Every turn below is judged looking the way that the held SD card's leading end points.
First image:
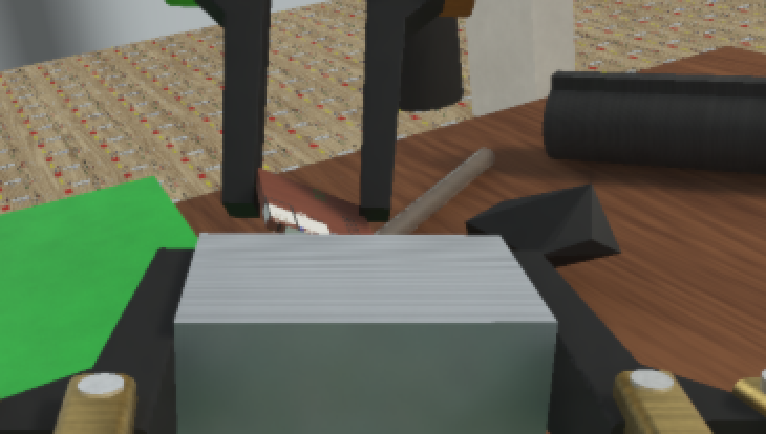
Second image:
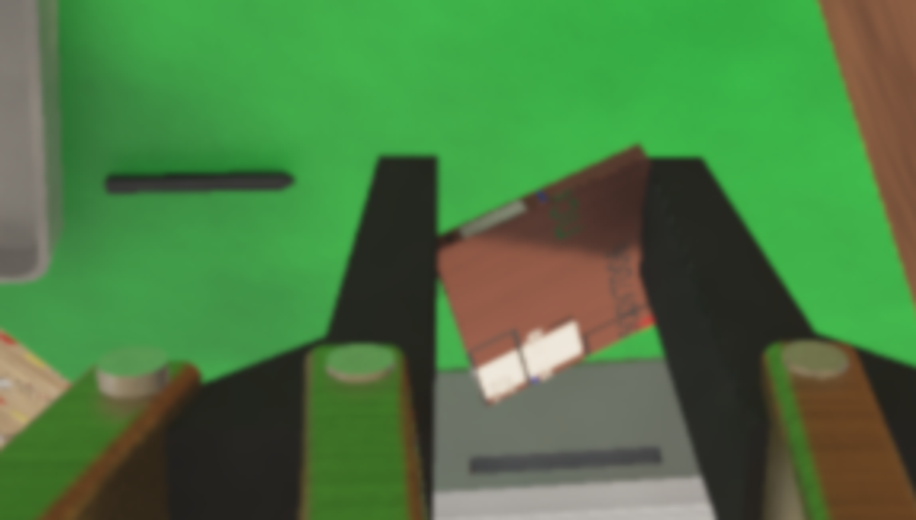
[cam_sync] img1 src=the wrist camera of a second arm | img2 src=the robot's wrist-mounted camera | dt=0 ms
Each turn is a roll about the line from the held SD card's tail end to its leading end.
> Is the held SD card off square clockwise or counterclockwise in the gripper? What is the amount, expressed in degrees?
Counterclockwise, 23°

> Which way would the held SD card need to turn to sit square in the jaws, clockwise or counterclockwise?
Clockwise
